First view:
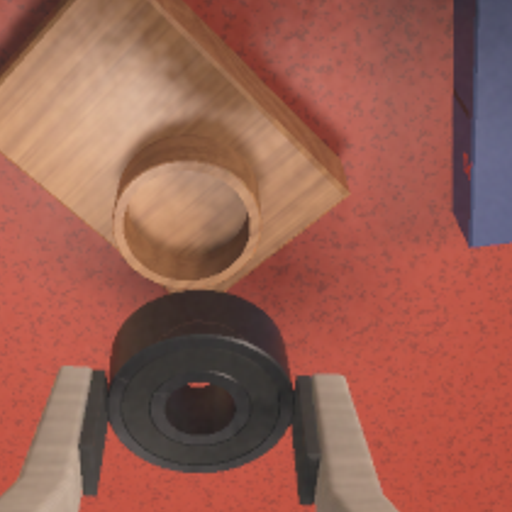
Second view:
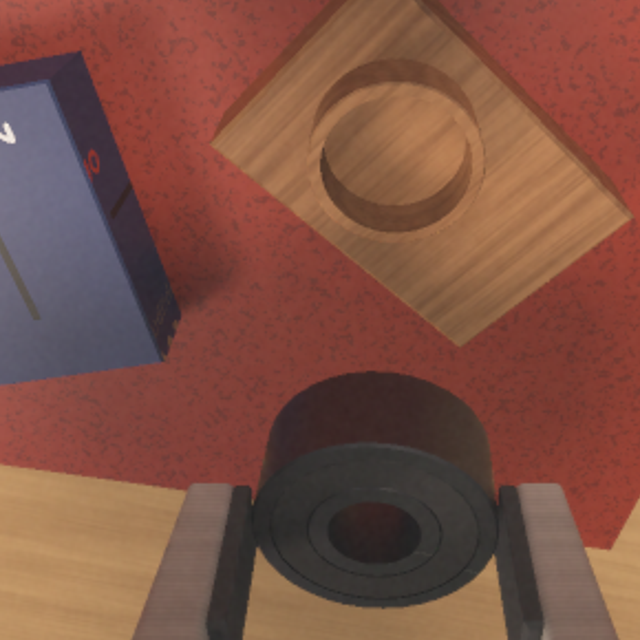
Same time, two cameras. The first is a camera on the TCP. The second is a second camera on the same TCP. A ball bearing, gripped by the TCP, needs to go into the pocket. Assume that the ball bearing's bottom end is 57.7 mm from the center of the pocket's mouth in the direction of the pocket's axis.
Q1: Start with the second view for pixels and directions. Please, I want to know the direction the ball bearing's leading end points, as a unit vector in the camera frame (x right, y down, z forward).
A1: [0.05, -0.48, 0.88]
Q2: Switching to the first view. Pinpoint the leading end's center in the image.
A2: (198, 361)
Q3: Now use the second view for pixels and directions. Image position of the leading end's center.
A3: (378, 456)
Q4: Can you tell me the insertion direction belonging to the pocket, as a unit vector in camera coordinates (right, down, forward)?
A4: [0.00, -0.48, 0.88]
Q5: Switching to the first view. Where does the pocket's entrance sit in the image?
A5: (186, 228)
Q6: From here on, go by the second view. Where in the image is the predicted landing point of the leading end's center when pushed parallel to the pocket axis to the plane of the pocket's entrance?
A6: (377, 217)
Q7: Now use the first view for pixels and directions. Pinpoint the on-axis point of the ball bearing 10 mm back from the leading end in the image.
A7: (200, 406)
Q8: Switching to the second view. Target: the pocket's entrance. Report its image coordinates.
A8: (396, 167)
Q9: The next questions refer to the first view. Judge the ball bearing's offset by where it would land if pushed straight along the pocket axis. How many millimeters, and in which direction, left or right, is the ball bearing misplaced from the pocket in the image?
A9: 3.2 mm, right
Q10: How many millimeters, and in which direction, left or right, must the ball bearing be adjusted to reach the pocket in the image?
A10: 3.2 mm, left
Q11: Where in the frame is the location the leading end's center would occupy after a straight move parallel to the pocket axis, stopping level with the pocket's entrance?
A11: (203, 185)
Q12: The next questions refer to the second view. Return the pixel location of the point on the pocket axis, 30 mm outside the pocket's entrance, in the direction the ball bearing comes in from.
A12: (401, 257)
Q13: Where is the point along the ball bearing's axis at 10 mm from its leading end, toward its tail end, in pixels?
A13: (374, 527)
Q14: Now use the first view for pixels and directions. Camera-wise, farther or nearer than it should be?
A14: Nearer
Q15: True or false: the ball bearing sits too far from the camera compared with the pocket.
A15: False
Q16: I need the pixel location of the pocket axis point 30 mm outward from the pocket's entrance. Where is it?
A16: (181, 309)
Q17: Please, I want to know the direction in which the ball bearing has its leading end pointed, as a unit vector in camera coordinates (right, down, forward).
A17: [0.02, -0.57, 0.82]
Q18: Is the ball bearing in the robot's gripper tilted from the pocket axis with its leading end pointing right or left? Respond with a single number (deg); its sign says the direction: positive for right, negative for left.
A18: -3
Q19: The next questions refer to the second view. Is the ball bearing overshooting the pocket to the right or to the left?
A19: left
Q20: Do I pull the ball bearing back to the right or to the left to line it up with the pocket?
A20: right
